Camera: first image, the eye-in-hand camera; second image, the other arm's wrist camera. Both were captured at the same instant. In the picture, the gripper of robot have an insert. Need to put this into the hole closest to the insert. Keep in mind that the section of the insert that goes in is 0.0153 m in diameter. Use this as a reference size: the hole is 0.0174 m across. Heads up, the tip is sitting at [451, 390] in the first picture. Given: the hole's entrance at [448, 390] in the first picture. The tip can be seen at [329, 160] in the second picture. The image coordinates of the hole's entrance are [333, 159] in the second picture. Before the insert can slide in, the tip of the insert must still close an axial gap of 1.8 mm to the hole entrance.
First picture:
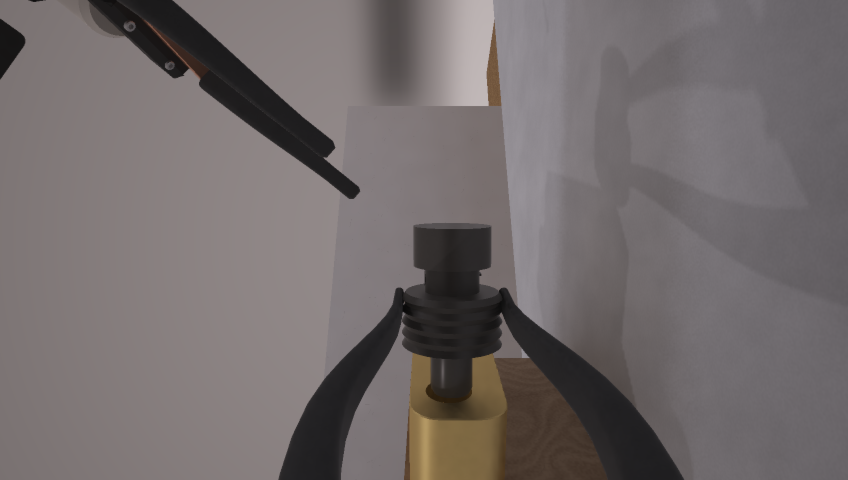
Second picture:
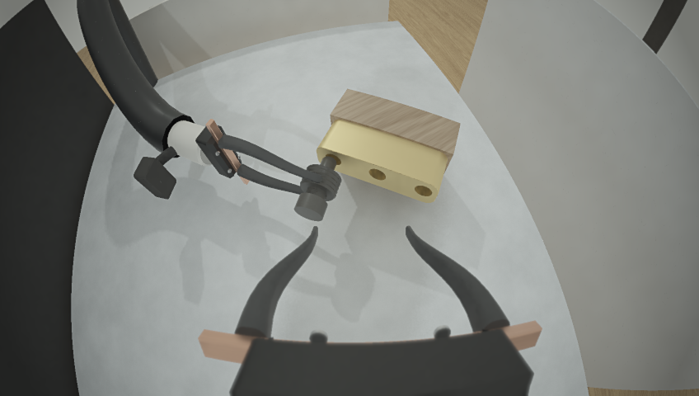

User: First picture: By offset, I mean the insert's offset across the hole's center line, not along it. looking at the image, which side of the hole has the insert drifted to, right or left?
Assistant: right
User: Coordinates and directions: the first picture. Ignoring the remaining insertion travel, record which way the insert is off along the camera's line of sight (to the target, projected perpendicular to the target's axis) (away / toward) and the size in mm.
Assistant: Toward, 2.9 mm
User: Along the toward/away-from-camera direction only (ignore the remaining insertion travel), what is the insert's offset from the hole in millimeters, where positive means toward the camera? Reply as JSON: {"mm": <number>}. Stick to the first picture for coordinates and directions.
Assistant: {"mm": 2.9}
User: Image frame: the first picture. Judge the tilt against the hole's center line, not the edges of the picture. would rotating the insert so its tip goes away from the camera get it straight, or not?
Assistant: yes
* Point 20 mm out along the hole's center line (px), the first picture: [449, 340]
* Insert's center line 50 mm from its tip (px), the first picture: [452, 255]
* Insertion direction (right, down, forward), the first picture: [0.00, 0.98, 0.22]
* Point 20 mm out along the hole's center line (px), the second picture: [324, 175]
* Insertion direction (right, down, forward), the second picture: [0.39, -0.82, 0.41]
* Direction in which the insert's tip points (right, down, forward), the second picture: [0.29, -0.86, 0.43]
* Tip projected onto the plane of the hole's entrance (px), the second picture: [330, 159]
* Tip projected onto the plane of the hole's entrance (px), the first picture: [451, 394]
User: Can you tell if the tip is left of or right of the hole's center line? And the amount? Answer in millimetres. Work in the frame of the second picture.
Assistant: Left, 2.5 mm
